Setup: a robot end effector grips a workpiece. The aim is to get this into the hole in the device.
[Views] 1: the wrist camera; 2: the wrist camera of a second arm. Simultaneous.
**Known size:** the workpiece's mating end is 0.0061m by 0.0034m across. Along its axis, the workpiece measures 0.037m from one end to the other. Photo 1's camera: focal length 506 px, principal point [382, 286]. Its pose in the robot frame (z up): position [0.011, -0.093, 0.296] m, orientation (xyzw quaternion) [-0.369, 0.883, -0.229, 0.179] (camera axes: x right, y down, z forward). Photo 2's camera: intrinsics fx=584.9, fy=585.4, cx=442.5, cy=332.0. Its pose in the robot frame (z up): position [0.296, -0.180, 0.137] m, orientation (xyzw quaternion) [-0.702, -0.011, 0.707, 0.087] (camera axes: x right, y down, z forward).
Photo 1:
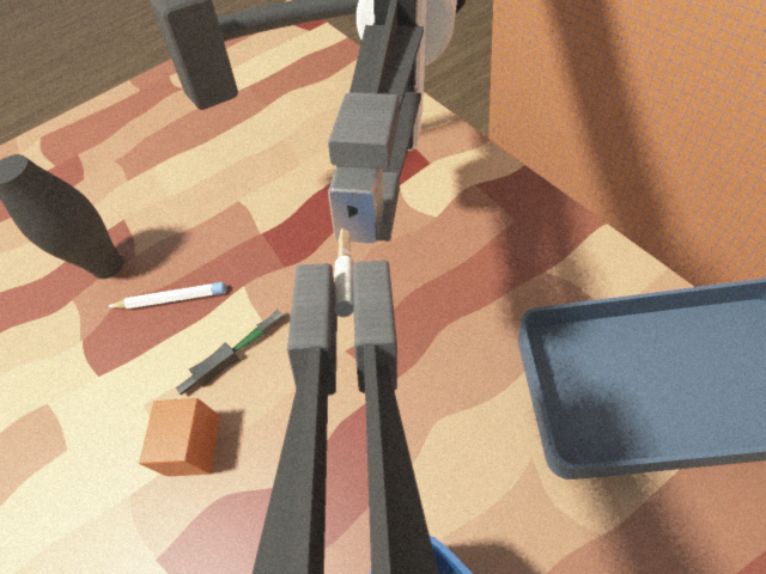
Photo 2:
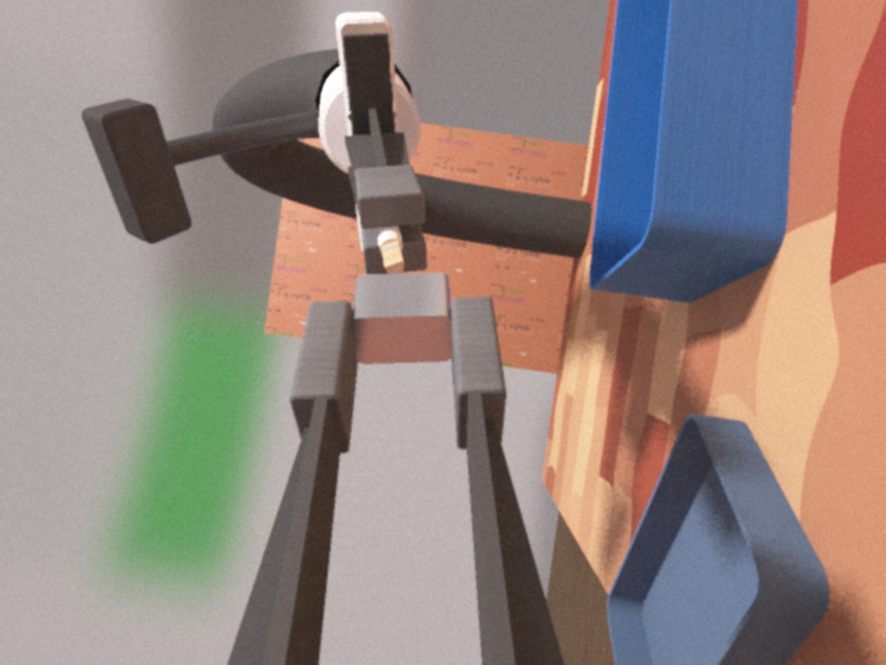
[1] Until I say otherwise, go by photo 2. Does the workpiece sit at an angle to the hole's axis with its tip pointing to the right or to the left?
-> right
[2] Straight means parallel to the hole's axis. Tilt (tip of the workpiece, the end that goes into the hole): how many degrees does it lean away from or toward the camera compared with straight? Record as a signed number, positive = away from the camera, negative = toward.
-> -12°
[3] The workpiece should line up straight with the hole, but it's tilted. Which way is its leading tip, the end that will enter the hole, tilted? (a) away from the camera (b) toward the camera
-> b
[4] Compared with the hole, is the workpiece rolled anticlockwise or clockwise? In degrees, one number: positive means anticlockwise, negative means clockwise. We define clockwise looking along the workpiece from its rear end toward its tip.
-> -15
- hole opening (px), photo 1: [352, 212]
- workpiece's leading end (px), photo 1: [344, 235]
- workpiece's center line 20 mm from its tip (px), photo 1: [344, 272]
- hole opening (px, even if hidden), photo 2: [392, 295]
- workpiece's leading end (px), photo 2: [395, 268]
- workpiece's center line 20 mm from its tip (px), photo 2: [390, 242]
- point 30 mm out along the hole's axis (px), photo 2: [395, 238]
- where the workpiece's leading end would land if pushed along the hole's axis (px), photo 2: [394, 293]
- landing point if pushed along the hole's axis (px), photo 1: [350, 213]
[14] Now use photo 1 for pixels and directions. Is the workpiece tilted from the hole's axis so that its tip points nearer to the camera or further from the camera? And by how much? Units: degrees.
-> 10 degrees further
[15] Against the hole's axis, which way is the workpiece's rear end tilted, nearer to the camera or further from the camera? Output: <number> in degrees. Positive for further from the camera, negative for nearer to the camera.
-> -10
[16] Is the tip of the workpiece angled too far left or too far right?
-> Too far left
